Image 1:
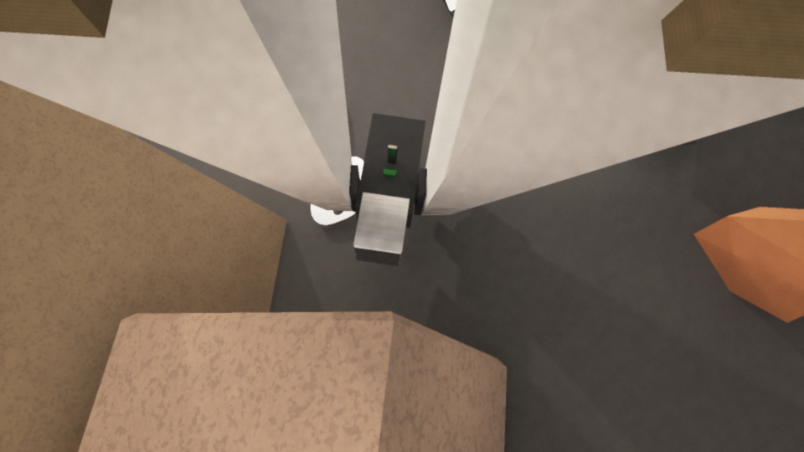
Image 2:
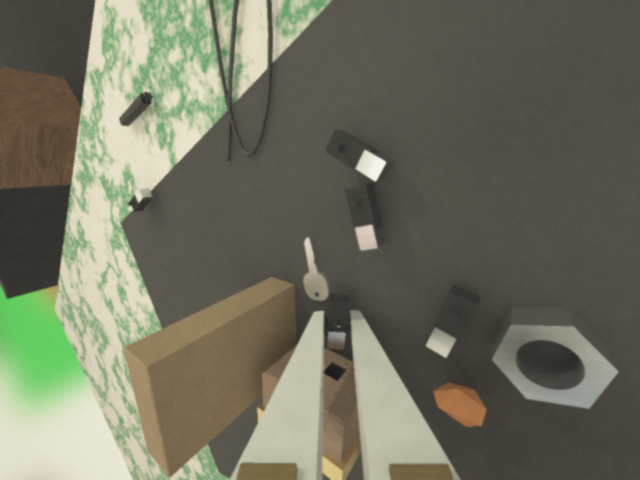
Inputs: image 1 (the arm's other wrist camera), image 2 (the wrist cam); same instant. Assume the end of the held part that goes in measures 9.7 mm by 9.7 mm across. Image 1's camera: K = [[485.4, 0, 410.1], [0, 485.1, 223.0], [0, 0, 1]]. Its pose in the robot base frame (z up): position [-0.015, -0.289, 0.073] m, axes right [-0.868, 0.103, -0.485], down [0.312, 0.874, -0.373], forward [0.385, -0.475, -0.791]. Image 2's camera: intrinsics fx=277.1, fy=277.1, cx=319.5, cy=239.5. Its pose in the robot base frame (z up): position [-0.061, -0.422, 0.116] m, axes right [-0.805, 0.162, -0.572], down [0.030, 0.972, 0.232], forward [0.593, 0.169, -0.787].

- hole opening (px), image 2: (334, 371)
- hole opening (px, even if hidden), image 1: (367, 342)
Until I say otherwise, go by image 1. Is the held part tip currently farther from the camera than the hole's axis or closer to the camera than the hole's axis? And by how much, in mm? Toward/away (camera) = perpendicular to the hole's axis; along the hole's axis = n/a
farther, 3 mm
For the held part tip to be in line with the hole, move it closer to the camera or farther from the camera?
closer
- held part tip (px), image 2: (335, 343)
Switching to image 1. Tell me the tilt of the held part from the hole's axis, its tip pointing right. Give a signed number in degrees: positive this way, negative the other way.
-1
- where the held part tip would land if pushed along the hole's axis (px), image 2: (333, 367)
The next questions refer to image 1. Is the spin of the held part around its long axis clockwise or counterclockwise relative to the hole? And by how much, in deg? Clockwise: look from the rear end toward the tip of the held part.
counterclockwise, 33°
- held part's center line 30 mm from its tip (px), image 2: (339, 300)
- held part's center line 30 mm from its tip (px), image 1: (397, 133)
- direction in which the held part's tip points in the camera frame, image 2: [-0.06, 0.95, 0.32]
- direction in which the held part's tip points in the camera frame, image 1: [-0.13, 0.93, -0.36]
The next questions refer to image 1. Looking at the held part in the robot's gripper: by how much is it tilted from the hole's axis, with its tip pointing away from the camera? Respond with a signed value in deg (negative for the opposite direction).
1
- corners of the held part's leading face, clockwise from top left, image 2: (327, 338), (342, 339), (343, 349), (327, 348)
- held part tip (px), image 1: (377, 257)
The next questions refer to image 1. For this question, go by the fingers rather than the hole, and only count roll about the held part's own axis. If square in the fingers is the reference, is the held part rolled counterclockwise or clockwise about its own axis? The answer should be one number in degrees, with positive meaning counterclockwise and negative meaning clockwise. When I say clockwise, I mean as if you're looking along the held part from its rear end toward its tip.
0
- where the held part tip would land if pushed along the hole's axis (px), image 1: (365, 344)
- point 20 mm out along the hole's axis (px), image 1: (380, 243)
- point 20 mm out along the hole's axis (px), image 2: (336, 343)
